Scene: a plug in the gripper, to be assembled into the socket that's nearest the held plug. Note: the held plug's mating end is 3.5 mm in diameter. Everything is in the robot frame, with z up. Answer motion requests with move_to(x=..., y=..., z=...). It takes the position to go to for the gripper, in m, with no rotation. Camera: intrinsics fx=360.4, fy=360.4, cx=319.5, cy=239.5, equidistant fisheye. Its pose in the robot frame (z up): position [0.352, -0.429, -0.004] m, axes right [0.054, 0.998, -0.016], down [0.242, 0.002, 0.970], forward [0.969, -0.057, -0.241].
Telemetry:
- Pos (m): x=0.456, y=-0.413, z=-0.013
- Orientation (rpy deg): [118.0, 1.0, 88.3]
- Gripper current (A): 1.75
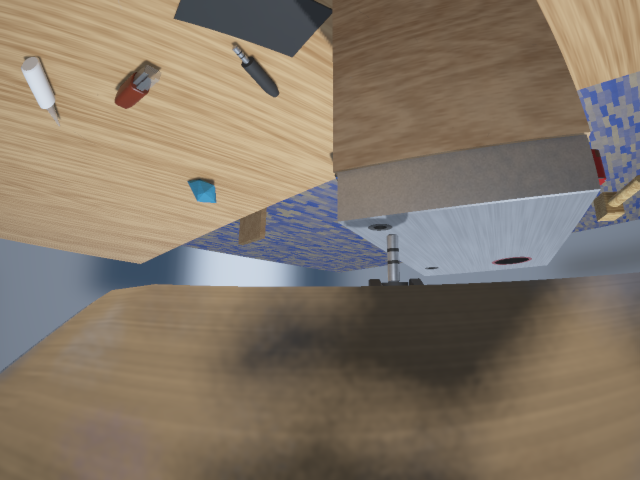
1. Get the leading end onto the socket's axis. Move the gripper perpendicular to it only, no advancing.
move_to(x=0.461, y=-0.416, z=-0.013)
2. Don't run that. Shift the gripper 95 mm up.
move_to(x=0.456, y=-0.413, z=0.082)
